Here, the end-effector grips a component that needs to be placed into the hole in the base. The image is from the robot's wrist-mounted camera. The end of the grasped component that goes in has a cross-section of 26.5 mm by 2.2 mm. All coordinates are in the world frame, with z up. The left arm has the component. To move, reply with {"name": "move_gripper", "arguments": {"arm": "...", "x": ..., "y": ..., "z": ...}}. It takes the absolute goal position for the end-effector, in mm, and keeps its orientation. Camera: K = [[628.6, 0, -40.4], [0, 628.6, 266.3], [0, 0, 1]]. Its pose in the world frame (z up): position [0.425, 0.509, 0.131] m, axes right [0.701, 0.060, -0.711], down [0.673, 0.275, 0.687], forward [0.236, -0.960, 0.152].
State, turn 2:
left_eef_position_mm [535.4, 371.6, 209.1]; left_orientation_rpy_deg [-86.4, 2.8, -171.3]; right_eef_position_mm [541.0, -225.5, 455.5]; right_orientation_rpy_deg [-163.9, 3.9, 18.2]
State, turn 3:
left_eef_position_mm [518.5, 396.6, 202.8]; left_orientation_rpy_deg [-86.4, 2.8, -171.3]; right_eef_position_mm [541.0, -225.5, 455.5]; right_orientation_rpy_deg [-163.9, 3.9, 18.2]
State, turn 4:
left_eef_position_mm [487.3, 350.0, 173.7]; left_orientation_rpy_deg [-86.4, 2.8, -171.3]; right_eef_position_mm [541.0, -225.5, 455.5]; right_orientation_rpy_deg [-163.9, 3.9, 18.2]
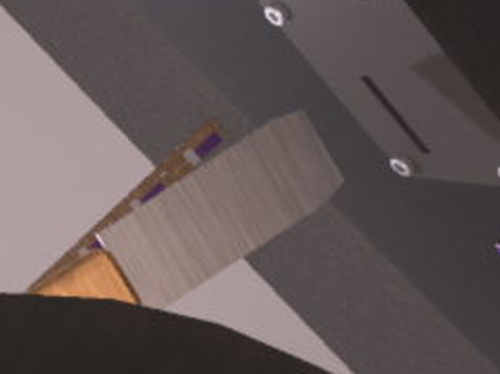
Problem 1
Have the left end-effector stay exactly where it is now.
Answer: {"name": "move_gripper", "arguments": {"arm": "left", "x": 487.3, "y": 350.0, "z": 173.7}}
